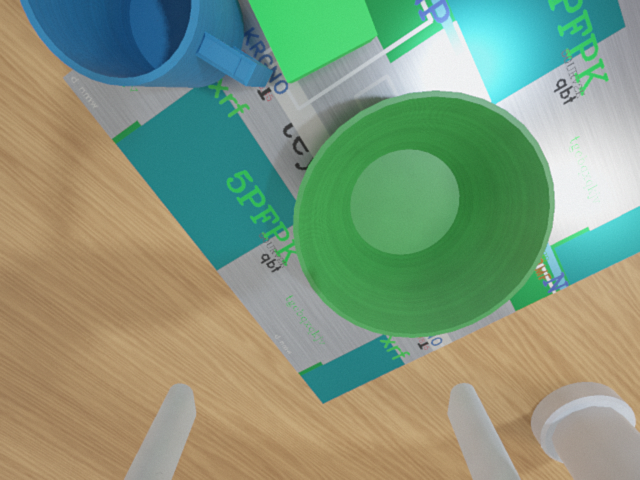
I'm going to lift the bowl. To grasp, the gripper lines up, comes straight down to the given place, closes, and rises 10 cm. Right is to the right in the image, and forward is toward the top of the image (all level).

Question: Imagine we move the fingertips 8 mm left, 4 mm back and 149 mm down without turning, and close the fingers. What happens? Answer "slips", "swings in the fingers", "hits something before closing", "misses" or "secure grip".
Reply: swings in the fingers

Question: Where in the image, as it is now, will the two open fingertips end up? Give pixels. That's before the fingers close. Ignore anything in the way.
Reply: [248, 251] and [373, 251]

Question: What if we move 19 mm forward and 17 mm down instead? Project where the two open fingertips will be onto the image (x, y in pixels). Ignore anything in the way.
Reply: [203, 329] and [440, 329]

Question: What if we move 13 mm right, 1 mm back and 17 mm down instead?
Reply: [241, 372] and [469, 372]
